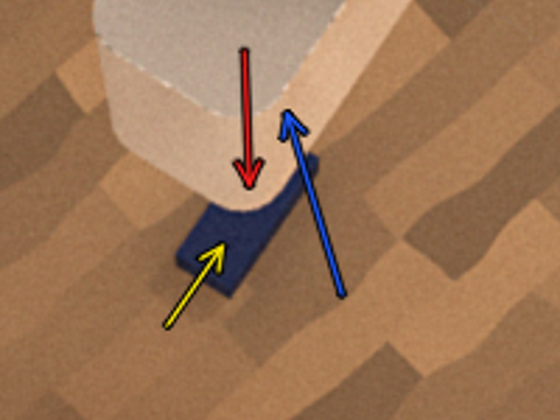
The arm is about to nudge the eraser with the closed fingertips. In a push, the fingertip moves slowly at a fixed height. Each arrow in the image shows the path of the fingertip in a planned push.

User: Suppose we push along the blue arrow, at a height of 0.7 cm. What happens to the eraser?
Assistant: It slides, and turns counterclockwise by about 30° (seen from above).
